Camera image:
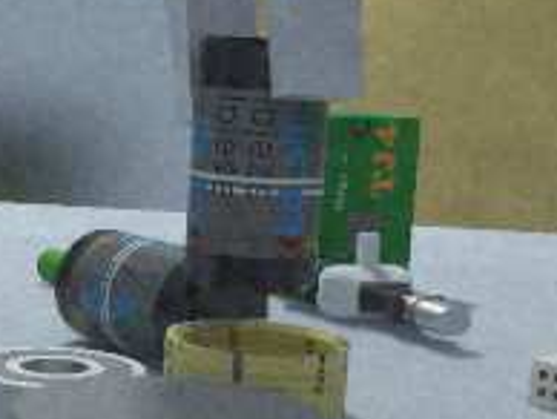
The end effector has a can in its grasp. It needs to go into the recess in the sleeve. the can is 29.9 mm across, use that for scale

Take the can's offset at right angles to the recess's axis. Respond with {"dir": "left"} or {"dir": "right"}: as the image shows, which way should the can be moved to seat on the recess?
{"dir": "right"}
